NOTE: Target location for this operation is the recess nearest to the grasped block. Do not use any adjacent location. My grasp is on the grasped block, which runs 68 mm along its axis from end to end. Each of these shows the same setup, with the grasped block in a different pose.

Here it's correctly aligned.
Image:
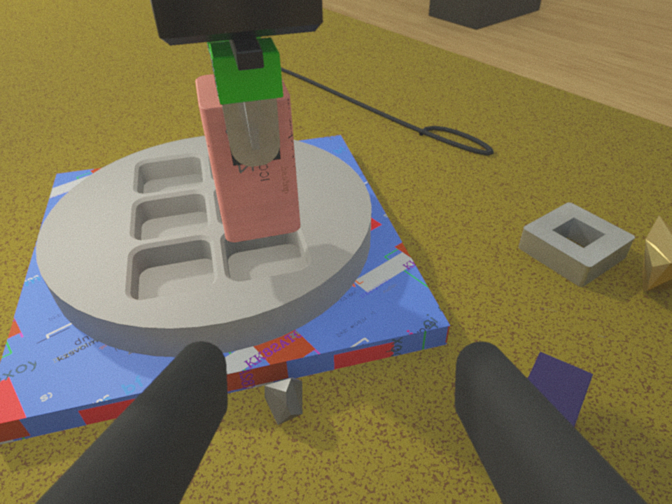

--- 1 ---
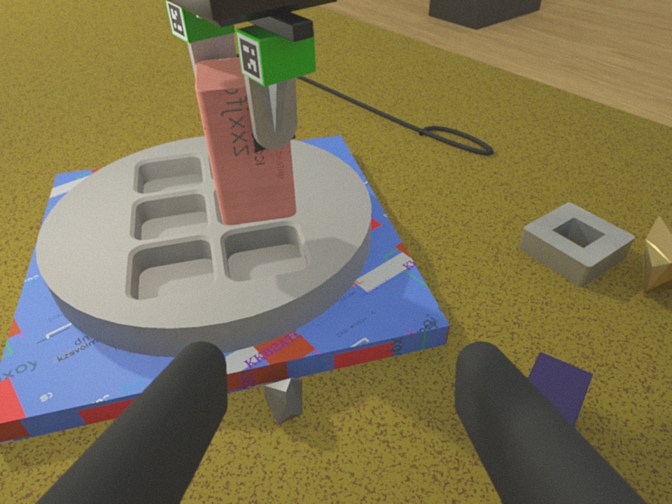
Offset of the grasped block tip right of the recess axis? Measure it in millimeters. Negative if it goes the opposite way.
-0.1
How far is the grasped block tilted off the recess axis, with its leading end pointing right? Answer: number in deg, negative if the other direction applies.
0
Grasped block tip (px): [257, 201]

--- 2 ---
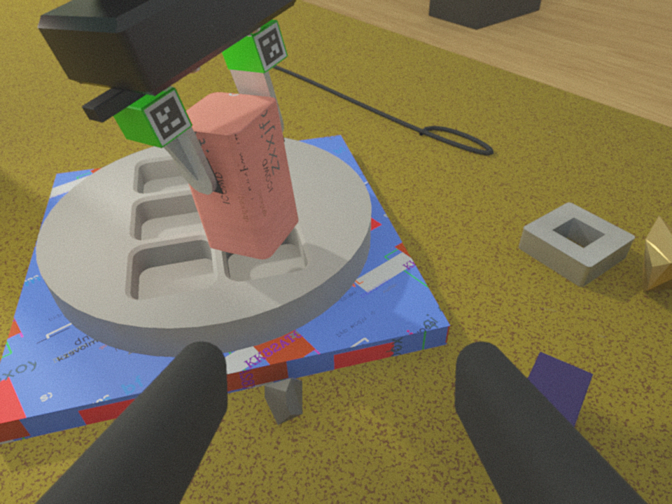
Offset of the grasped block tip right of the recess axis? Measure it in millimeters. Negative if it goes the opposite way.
-3.7
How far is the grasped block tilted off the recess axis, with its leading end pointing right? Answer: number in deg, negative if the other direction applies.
5
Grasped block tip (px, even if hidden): [255, 232]
